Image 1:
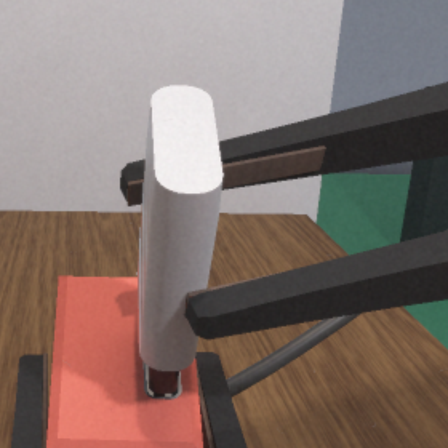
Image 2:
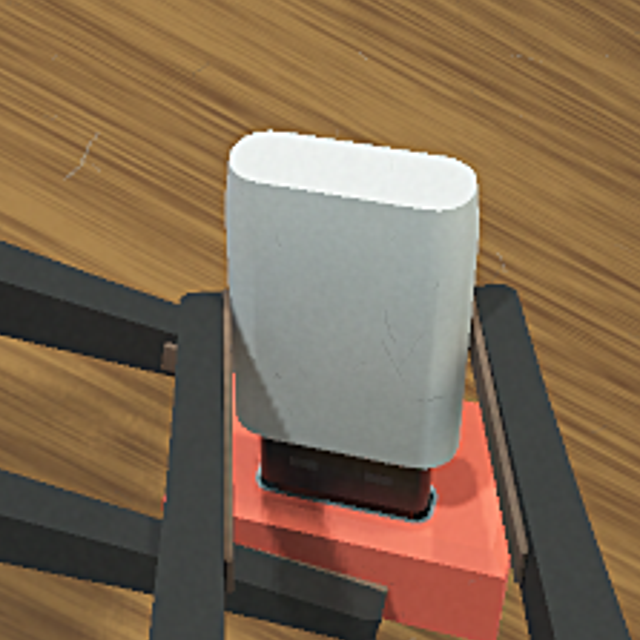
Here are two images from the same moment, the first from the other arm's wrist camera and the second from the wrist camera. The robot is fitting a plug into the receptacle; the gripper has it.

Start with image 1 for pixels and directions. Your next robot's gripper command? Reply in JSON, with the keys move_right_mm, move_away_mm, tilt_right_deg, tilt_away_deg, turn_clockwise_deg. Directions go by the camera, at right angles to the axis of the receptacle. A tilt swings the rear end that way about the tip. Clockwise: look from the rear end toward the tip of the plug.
{"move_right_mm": 0.1, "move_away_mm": 0.1, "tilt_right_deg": 0, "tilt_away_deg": 1, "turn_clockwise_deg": 0}
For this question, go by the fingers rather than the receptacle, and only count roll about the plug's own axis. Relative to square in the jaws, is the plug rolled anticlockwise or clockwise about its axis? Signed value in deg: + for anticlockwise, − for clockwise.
-18
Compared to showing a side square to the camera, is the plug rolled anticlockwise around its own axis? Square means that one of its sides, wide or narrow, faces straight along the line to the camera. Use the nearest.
Yes
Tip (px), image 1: [160, 348]
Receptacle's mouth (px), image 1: [160, 350]
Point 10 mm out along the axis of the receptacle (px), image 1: [164, 316]
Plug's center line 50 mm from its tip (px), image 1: [185, 136]
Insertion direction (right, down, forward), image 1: [0.00, 0.69, 0.72]
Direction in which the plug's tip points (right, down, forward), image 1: [0.00, 0.69, 0.73]
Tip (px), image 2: [345, 481]
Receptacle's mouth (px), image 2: [345, 486]
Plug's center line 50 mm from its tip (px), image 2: [351, 170]
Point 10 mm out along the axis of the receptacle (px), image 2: [347, 433]
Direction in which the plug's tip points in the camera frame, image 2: [0.02, 0.79, 0.61]
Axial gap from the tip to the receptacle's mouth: 0.8 mm
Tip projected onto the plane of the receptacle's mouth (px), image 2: [345, 486]
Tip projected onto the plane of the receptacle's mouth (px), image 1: [160, 351]
